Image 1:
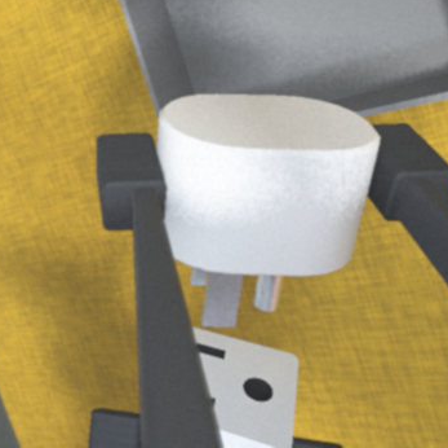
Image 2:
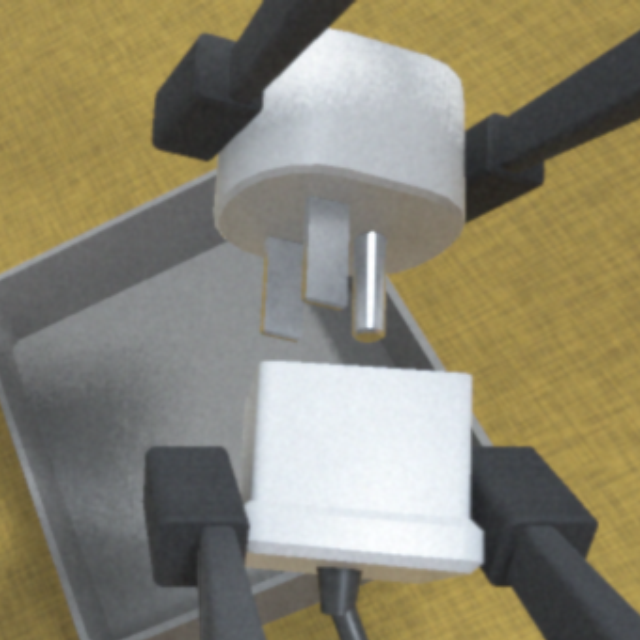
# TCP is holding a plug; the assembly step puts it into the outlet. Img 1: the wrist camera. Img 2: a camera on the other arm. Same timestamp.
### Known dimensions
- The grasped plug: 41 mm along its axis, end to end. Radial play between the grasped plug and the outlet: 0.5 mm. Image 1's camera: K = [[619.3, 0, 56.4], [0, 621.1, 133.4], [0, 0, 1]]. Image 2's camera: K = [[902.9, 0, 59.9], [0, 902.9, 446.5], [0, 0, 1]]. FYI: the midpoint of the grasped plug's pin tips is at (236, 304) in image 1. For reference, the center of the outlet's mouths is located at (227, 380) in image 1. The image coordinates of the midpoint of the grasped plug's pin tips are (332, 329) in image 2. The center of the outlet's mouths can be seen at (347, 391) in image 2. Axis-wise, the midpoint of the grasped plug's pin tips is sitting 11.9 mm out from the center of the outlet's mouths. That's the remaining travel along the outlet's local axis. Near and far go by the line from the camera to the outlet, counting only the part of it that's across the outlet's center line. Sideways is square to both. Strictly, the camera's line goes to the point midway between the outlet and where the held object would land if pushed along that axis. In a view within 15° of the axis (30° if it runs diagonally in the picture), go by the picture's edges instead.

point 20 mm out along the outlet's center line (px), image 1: (239, 305)
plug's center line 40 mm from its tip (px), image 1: (265, 123)
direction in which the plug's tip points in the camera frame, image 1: [-0.01, 0.92, 0.40]
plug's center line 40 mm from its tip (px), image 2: (340, 99)
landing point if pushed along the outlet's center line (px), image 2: (328, 407)
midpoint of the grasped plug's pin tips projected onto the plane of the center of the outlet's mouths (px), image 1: (229, 346)
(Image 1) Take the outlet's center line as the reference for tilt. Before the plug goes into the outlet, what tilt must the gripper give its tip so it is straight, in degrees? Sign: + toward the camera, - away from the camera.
-5°
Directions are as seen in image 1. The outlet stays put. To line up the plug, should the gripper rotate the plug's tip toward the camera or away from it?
Rotate the tip 5° away from the camera.
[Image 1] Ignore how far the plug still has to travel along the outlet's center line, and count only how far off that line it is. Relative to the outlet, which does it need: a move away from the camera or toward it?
toward
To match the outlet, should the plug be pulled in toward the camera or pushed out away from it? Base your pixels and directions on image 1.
Pulled in
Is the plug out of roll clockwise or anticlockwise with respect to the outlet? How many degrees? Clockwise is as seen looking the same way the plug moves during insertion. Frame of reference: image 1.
anticlockwise, 20 degrees
